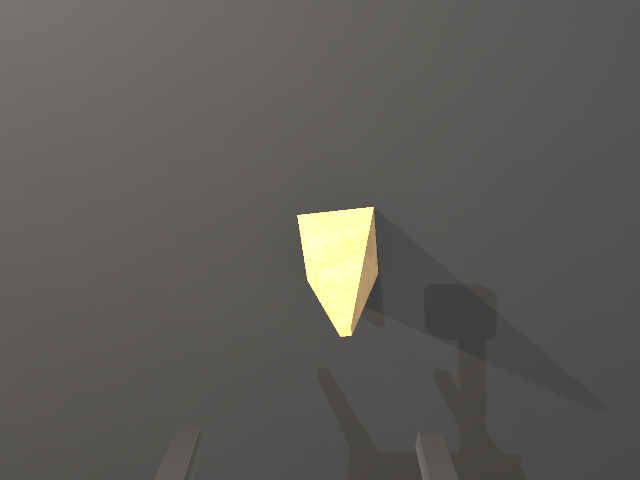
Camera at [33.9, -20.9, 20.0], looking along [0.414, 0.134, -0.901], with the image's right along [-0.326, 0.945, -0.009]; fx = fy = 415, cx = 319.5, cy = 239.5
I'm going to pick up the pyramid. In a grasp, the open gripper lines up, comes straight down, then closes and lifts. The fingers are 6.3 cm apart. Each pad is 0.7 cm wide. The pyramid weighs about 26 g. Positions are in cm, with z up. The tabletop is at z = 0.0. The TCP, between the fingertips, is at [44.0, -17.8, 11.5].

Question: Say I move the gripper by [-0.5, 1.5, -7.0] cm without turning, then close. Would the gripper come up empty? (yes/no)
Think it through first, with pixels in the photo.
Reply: Open fingertips: [279, 301] and [421, 303]
Their height above the table: 4.6 cm
Way in: clear.
The fingers overlap it by 2.8 cm from their tips.
Width at the pads: 1.8 cm
Once gripped, the pads press on it about 15° from head-on.
Weight: about 26 g
Center of mass: [340, 263], 0.5 cm horizontally from the middle of where it's gripped
The pads can hold that.
Answer: no

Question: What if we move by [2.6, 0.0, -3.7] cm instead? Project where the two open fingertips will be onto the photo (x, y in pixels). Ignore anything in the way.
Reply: [212, 400] and [370, 402]

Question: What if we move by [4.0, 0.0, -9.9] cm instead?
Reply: [234, 328] and [349, 330]

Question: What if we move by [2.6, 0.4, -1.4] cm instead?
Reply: [207, 454] and [386, 456]

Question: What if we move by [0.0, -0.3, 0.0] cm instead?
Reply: [192, 433] and [407, 436]
